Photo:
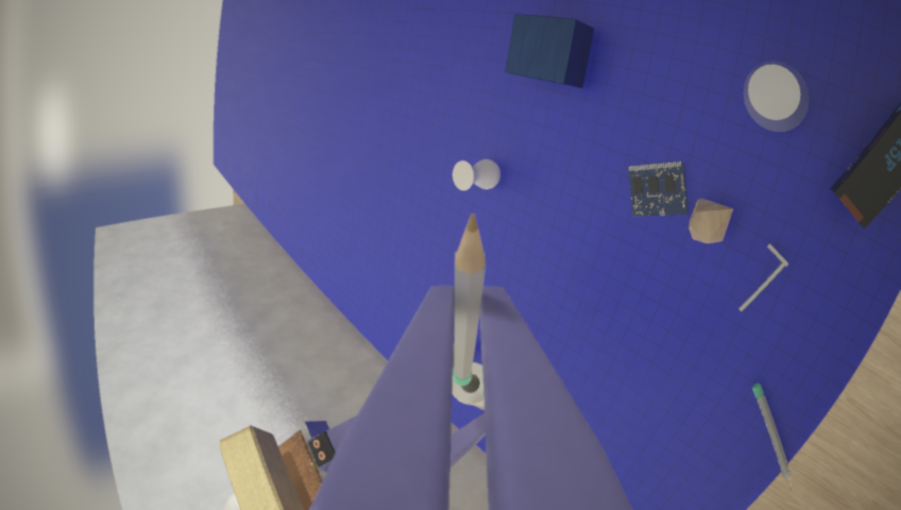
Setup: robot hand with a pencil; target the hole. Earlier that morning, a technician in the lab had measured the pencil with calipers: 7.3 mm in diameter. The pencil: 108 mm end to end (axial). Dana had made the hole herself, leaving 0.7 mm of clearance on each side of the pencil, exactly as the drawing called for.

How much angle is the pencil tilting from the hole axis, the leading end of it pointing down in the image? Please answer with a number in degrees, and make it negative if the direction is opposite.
14.6

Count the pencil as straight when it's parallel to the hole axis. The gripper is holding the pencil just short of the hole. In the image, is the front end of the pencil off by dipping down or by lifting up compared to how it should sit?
down

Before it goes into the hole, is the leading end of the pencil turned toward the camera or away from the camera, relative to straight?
away

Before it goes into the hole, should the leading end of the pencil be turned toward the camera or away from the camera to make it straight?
toward

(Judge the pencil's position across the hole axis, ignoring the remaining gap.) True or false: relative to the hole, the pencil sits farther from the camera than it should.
False

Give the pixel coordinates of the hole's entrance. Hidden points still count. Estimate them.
(470, 383)

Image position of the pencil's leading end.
(462, 377)

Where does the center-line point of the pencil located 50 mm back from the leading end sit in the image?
(465, 333)

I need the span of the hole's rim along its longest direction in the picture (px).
20 px

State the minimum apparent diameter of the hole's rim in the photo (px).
19 px

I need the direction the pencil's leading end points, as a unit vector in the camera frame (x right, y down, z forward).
[0.01, 0.52, 0.85]

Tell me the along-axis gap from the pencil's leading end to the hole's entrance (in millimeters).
16.2 mm

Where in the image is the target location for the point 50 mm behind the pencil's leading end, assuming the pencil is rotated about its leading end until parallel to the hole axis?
(411, 358)

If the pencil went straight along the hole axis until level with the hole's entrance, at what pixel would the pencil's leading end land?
(473, 381)
